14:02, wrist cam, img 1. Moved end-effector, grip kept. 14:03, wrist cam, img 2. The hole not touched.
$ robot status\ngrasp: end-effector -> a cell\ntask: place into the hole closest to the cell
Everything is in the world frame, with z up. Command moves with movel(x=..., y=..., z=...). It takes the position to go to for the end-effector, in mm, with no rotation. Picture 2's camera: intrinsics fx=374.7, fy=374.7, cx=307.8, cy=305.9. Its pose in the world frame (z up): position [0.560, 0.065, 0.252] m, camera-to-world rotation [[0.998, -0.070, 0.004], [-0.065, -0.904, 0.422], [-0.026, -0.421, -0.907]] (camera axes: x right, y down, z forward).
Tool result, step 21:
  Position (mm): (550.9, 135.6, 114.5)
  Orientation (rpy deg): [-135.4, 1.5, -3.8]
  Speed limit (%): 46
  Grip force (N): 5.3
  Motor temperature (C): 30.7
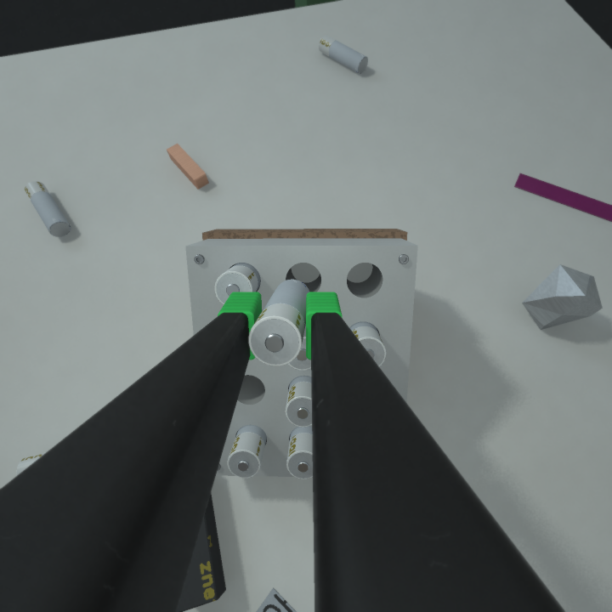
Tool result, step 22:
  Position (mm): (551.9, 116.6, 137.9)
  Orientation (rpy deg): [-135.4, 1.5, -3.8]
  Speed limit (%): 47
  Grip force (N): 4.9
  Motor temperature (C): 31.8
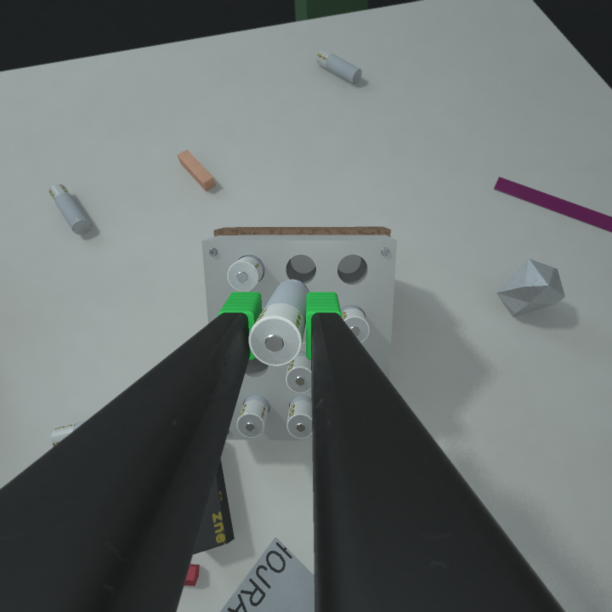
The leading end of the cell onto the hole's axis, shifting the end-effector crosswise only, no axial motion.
movel(x=553.5, y=119.3, z=140.3)
